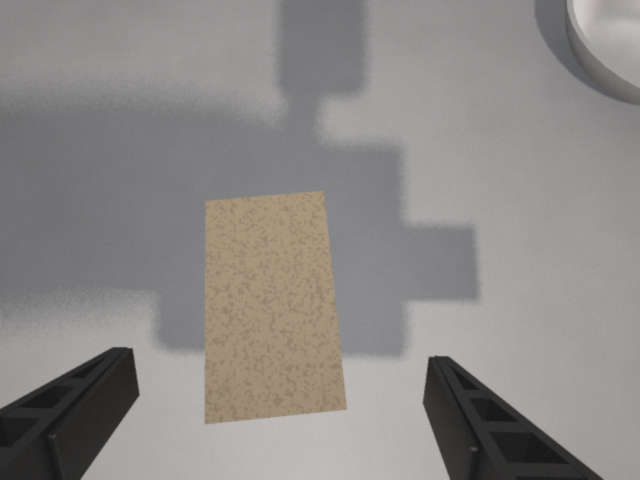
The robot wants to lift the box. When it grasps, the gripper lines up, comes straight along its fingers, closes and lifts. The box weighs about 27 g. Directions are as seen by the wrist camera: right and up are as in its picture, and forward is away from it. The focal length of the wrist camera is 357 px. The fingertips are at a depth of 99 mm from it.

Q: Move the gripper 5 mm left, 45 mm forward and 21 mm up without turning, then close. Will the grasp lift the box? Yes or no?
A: Yes
